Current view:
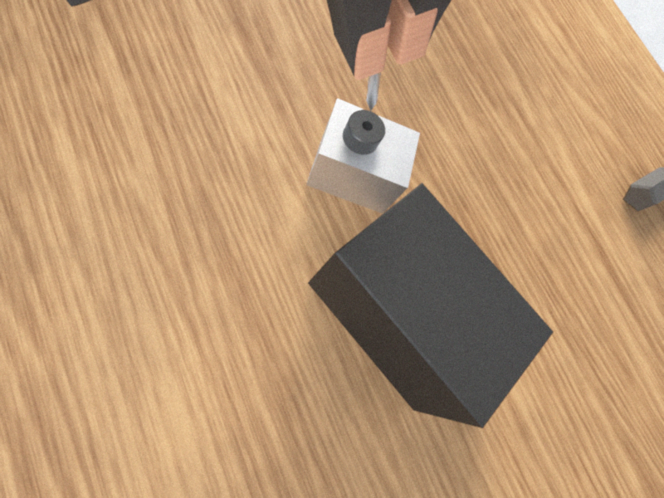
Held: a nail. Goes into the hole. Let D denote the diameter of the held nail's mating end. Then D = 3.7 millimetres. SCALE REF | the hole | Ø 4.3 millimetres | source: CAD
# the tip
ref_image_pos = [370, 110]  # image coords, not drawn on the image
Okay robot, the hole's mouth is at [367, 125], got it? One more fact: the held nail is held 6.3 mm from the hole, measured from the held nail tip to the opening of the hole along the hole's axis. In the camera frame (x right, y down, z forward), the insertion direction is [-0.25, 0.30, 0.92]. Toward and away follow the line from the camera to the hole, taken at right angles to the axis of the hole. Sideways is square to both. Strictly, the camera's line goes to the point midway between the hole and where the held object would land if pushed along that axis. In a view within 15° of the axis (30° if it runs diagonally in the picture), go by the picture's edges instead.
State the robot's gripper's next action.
Swing the nail's tail end 13° right and 12° to the far side, pivoting on its tip. Shift the nail 1.7 mm right and 1.4 mm to the near side. Then push it straight in.

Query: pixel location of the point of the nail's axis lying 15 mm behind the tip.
[373, 81]

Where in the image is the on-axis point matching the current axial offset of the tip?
[373, 115]

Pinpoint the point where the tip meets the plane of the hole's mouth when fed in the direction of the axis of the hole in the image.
[364, 121]
